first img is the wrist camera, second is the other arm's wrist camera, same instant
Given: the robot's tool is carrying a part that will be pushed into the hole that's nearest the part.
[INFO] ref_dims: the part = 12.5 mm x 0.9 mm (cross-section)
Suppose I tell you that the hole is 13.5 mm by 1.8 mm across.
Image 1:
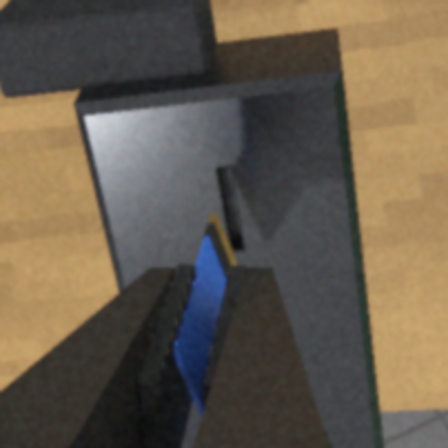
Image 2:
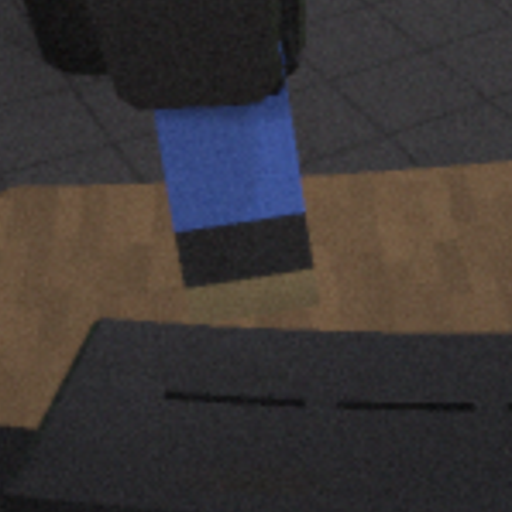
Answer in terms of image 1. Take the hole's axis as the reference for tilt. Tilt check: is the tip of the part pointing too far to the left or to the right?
right
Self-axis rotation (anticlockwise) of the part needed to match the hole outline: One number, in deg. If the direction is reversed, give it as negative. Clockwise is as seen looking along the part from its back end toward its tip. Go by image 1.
-12.4
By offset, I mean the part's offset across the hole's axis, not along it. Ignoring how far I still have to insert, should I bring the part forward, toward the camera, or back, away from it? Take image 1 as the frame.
I should bring it forward.
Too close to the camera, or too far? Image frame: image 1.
Too far.
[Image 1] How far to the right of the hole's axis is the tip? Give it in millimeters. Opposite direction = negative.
+0.5
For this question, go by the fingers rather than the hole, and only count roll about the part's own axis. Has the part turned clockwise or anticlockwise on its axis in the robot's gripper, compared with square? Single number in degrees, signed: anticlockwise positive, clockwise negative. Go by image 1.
+19.2
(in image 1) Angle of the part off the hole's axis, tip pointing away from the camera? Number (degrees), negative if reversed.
+7.4
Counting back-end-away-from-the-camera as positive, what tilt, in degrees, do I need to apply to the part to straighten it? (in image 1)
7.4 degrees
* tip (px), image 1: (229, 253)
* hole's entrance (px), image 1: (230, 210)
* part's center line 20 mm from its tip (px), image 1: (216, 308)
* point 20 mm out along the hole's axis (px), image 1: (223, 275)
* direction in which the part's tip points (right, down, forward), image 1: [0.01, -0.40, 0.92]
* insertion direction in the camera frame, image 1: [-0.02, -0.52, 0.86]
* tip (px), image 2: (254, 313)
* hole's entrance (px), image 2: (234, 398)
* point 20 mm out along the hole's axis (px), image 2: (232, 217)
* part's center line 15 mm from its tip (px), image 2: (231, 173)
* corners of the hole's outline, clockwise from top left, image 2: (168, 389), (303, 397), (302, 405), (165, 398)
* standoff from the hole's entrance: 9.7 mm
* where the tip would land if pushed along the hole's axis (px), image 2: (255, 399)
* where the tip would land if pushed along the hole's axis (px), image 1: (232, 223)
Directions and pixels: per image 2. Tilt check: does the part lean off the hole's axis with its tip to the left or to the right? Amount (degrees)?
right, 7.9°
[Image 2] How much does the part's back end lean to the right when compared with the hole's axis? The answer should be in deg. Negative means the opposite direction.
-7.9
